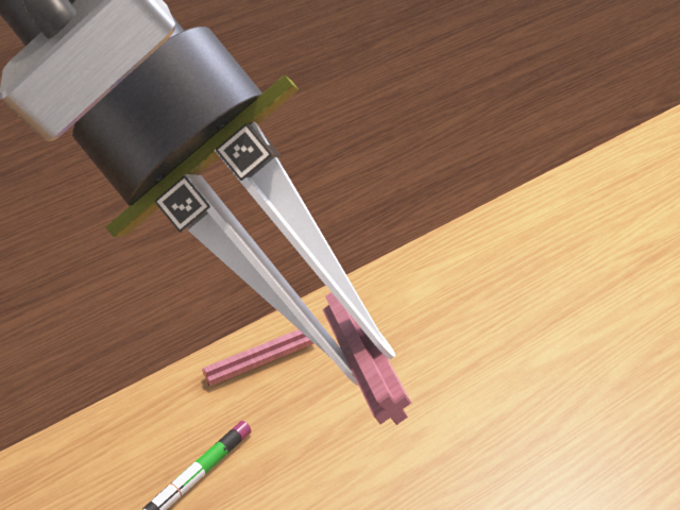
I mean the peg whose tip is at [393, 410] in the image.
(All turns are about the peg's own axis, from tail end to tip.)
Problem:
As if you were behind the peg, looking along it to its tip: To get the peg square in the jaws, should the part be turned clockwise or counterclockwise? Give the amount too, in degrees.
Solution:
Clockwise, 5 degrees

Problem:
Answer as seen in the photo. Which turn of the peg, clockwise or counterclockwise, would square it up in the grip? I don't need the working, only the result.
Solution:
Counterclockwise
